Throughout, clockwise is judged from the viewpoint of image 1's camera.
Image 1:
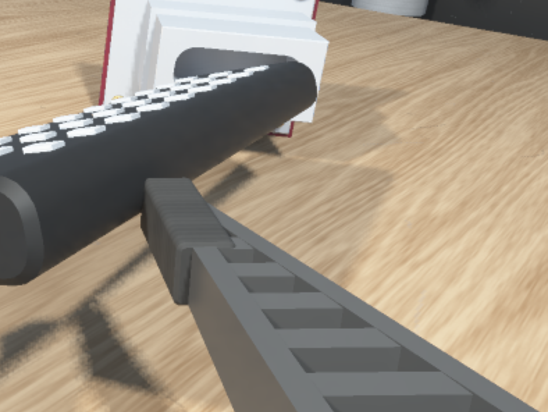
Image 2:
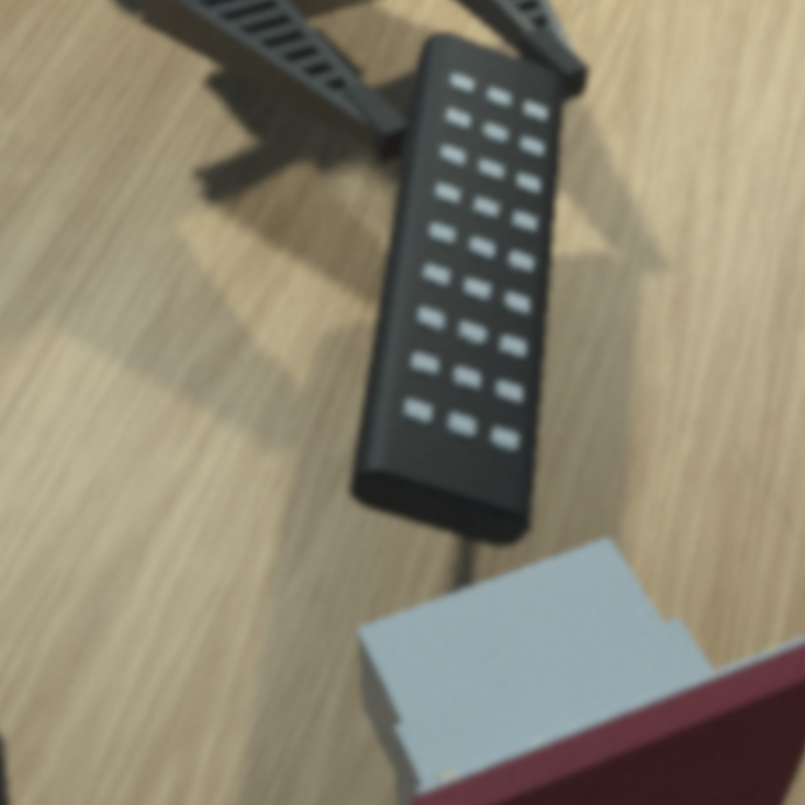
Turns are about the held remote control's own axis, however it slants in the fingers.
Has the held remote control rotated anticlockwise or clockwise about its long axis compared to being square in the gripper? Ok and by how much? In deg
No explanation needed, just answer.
13.3° anticlockwise
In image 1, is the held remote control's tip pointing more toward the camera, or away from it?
Away
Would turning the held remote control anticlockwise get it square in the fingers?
No
